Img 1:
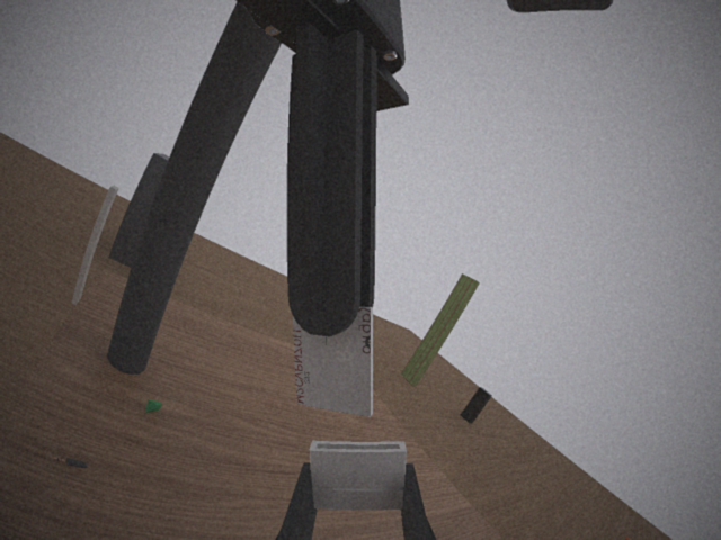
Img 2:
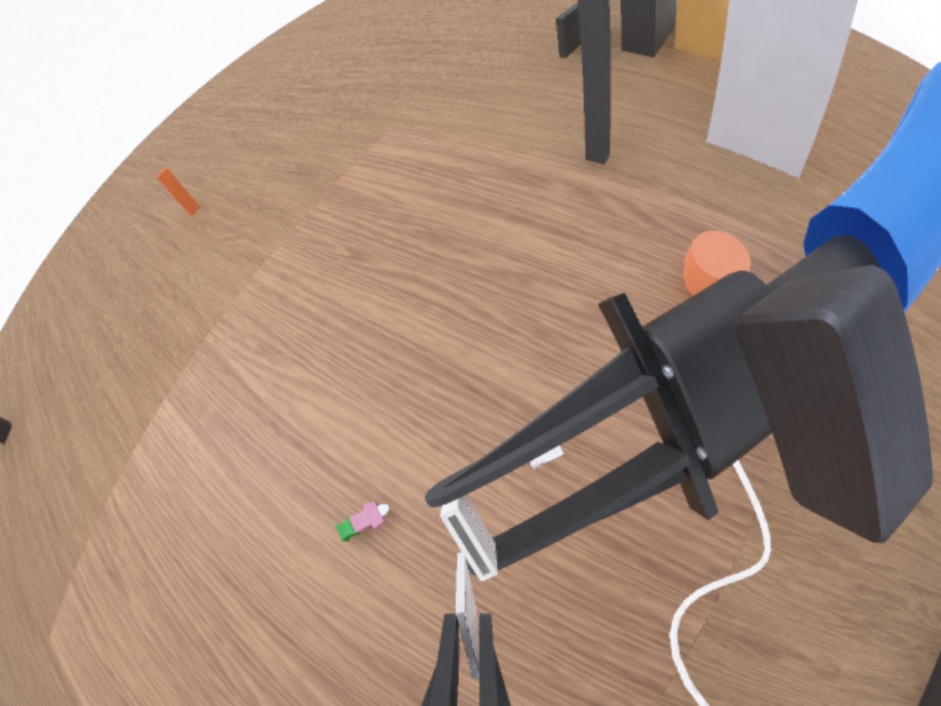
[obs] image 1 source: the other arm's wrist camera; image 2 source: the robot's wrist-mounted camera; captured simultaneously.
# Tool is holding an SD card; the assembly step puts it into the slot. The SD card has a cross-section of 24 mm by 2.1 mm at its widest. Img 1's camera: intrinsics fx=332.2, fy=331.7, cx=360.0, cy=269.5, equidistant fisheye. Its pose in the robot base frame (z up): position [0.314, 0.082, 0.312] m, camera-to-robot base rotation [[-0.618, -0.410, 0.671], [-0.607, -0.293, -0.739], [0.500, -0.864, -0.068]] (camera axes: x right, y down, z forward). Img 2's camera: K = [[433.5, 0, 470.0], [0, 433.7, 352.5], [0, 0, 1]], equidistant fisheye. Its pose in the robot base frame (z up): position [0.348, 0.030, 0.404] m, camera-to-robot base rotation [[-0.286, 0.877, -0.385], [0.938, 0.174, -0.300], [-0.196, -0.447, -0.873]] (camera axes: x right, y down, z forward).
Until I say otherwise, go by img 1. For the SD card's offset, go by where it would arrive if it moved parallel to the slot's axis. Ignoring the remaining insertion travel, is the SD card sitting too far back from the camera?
Yes.
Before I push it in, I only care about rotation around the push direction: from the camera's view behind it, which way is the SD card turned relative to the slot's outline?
Clockwise
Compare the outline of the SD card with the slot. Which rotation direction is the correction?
Counterclockwise
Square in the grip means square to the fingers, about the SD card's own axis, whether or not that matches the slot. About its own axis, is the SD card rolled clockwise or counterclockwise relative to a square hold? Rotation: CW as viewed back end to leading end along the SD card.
counterclockwise
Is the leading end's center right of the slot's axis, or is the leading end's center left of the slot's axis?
left
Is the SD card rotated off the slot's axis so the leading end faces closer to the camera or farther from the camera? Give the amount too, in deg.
farther, 2 deg
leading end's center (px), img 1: (333, 409)
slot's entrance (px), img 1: (357, 446)
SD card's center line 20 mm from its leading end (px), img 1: (331, 347)
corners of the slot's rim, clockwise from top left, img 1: (317, 443), (399, 444), (400, 448), (315, 448)
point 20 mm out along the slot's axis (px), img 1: (357, 386)
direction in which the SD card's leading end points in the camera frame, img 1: [0.01, 1.00, 0.02]
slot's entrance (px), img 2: (469, 546)
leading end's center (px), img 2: (467, 584)
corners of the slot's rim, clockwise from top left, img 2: (447, 518), (455, 514), (491, 572), (483, 575)
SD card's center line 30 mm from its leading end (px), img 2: (468, 643)
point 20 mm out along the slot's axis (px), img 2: (468, 577)
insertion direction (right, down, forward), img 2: [0.02, -0.03, 1.00]
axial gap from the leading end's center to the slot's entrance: 10.6 mm
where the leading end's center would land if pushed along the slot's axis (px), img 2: (468, 568)
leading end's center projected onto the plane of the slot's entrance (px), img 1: (334, 439)
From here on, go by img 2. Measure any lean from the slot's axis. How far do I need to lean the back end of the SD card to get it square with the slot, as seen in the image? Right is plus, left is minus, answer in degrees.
-2°
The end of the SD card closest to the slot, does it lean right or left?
It leans left.
